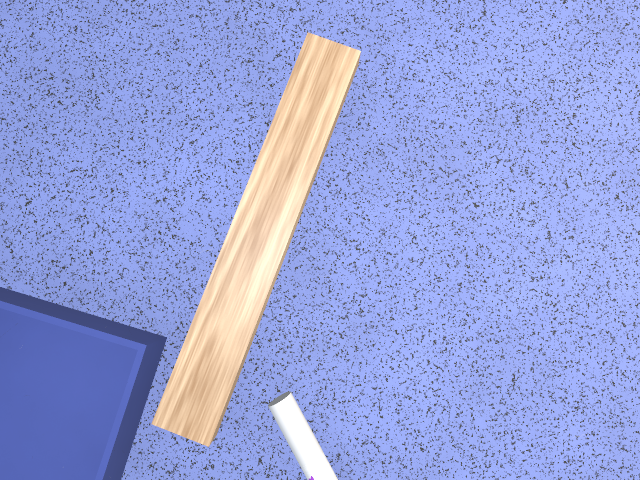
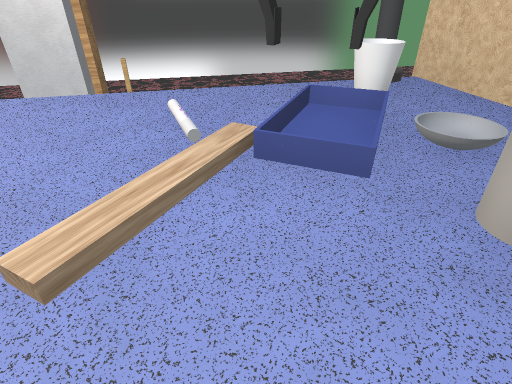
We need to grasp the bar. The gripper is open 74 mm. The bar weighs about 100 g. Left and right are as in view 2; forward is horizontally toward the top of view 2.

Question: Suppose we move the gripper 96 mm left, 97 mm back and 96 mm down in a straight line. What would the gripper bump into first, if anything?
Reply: The bar
